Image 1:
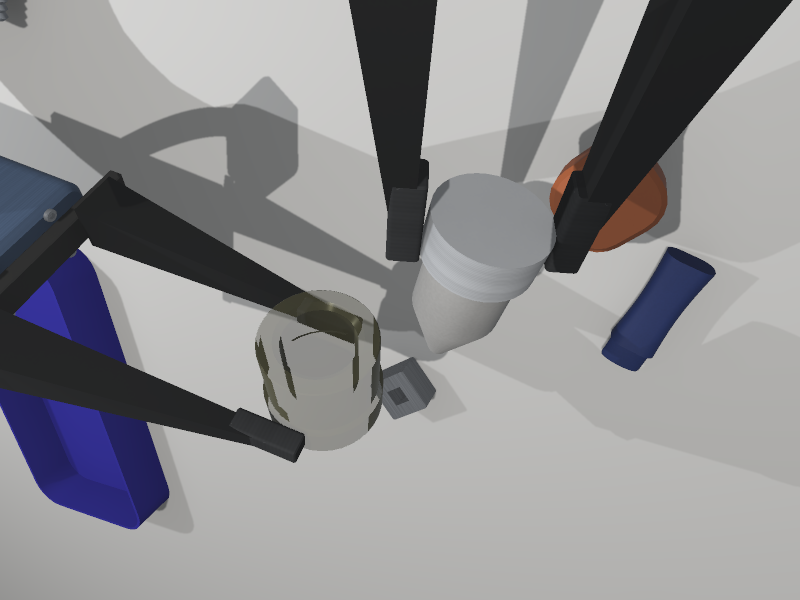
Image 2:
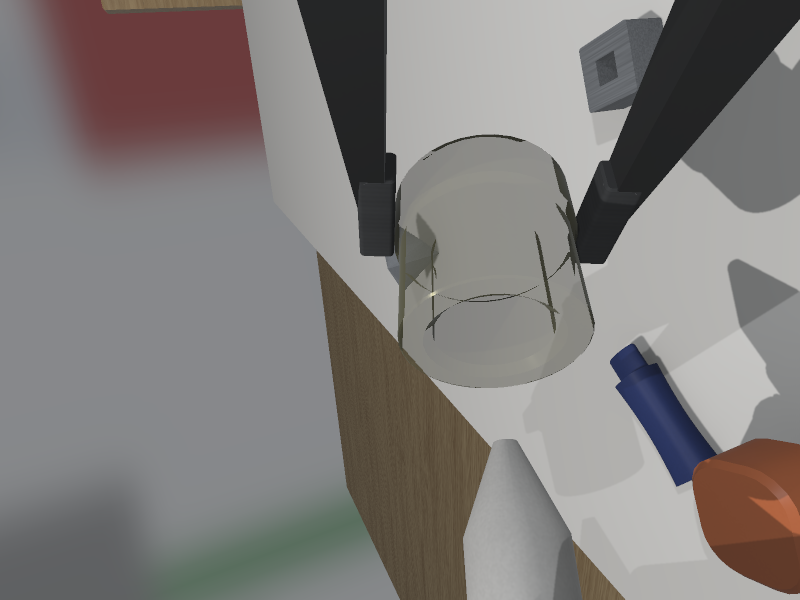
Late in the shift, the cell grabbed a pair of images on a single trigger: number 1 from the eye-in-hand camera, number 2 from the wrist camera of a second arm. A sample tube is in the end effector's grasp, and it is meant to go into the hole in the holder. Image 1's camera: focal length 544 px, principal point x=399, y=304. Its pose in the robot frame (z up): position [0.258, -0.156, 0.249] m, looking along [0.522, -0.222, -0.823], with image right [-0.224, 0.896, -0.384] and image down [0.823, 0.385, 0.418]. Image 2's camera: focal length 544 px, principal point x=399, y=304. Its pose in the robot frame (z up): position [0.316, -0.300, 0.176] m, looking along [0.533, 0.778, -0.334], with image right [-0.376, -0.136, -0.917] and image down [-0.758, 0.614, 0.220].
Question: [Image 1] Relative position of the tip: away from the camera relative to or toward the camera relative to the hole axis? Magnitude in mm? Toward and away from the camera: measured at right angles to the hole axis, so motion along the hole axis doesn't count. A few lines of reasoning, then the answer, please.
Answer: Image 1: tip at x=437, y=345, hole at x=318, y=338
Image 2: tip at x=505, y=442, hole at x=494, y=340
Let g be the gap along the axis, d the offset away from image 1's camera, and s the offset to the right in image 1
s ≈ 36.5 mm
In image 1 it looks -6.7 mm out along the axis: 0.54 g + 0.82 d - 0.16 s = -6.7
In image 2 it looks 25.3 mm out along the axis: 0.83 g - 0.07 d + 0.56 s = 25.3
Solving: g = 5.5 mm, d = -4.6 mm
Answer: toward, 4.6 mm
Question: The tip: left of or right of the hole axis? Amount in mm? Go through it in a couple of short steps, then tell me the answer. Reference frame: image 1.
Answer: Tip at x=437, y=345, hole at x=318, y=338
Gap along the axis ≈ 5.5 mm
Pushed straight in, it lands at x=435, y=354
Its miss has a component of 117.4 px right
Scale that way ≈ 3.22 px/mm
Offset = 117.4 / 3.22 = 36.5 mm
Answer: right, 36.5 mm
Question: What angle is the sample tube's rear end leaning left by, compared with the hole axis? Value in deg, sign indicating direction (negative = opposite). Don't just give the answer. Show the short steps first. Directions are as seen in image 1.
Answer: Tip at x=437, y=345
50 mm back along its center line: x=487, y=232
If it were straight, that would be at x=461, y=229
The difference has a component of 26.6 px right
At about 4.36 px/mm, that's 26.6 / 4.36 = 6.1 mm
Its rear end leans asin(6.1 / 50) = 7° that way, so its tip points left
Answer: -7
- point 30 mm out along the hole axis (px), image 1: x=310, y=278
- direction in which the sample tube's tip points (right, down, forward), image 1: [-0.17, 0.58, 0.80]
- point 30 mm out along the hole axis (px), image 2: x=509, y=488
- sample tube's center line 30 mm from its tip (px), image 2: x=521, y=577
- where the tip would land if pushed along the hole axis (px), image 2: x=503, y=422
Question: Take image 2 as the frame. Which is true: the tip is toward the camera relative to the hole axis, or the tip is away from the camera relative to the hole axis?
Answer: away
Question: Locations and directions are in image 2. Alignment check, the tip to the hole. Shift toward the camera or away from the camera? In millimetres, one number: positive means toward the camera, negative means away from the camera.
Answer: 36.8
